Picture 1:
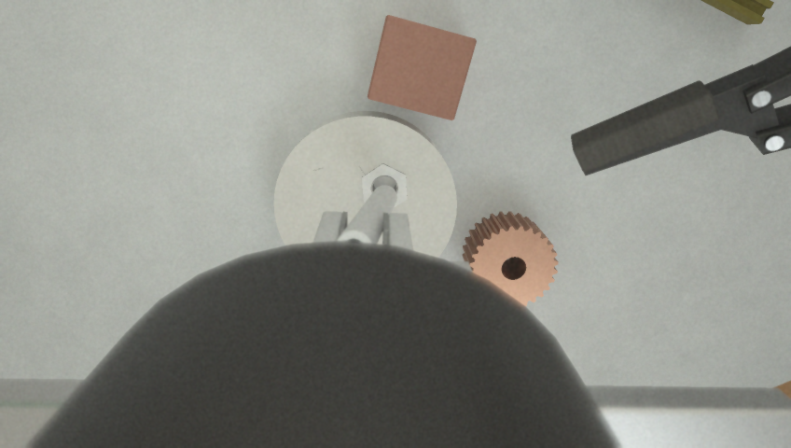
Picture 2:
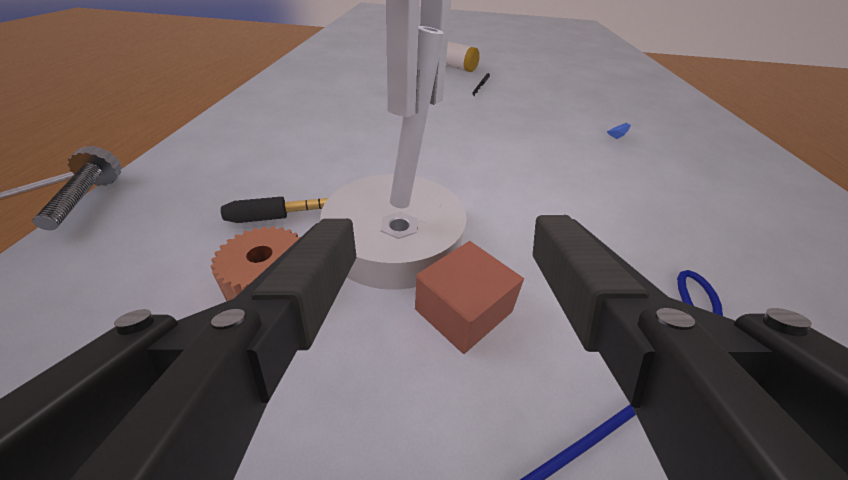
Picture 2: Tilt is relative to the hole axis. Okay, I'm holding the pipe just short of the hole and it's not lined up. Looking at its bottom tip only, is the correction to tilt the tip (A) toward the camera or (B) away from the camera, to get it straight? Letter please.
B
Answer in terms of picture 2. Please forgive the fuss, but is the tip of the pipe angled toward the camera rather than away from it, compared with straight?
Yes
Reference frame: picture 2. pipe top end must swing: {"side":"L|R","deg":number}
{"side":"L","deg":8.1}
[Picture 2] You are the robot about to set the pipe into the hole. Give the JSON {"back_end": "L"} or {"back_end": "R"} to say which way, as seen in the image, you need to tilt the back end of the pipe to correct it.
{"back_end": "L"}
